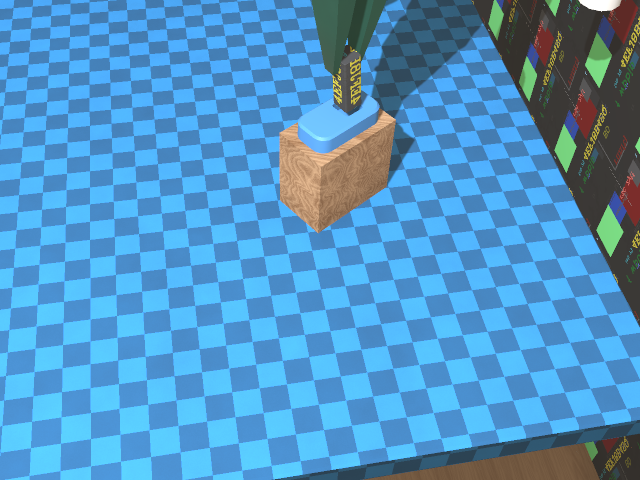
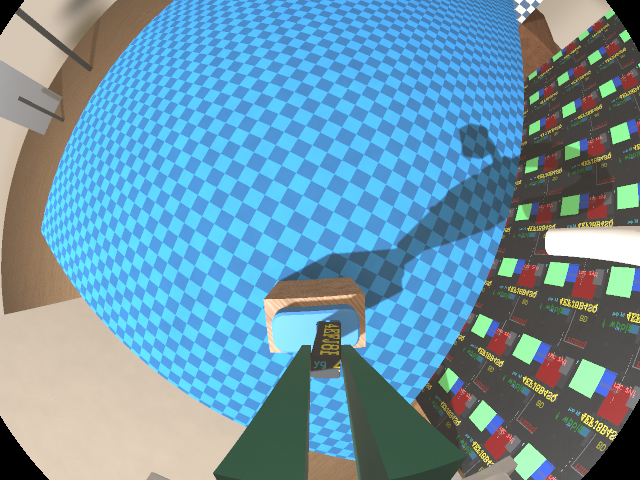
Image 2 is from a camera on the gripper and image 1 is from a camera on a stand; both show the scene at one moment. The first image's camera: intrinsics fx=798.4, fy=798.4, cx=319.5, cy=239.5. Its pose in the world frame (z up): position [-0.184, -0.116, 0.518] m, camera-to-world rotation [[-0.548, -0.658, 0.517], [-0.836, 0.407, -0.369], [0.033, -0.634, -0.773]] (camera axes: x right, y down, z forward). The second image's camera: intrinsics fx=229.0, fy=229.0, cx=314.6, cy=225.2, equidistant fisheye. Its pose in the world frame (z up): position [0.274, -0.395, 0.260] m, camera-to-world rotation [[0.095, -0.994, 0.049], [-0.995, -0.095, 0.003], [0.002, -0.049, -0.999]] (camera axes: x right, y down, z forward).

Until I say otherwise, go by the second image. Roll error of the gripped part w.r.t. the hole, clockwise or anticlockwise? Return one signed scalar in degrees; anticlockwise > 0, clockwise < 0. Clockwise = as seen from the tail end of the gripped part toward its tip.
-4

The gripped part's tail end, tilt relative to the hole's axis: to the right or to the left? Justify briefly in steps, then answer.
Tip at [329, 331]
50 mm back along its center line: [325, 366]
If it were straight, that would be at [335, 366]
The difference has a component of 9.9 px to the left
At about 1.83 px/mm, that's 9.9 / 1.83 = 5.4 mm
Its tail end leans asin(5.4 / 50) = 6° that way, so its tip points to the right
=> Left
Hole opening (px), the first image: [347, 106]
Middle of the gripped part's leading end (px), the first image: [347, 103]
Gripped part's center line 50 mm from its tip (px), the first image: [346, 54]
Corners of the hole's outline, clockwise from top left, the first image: [331, 105], [347, 95], [363, 107], [347, 117]
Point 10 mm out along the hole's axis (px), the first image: [348, 96]
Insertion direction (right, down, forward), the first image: [-0.03, 0.63, 0.77]
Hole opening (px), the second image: [328, 331]
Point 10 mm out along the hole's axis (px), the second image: [329, 336]
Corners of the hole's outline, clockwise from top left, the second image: [316, 321], [340, 319], [341, 340], [317, 342]
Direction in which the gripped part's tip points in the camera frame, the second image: [0.11, 0.04, 0.99]
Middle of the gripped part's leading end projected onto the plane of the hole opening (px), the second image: [329, 330]
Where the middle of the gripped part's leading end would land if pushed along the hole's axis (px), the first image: [347, 105]

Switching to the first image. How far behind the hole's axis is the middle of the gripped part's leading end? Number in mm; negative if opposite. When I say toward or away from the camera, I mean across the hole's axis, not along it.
1.0
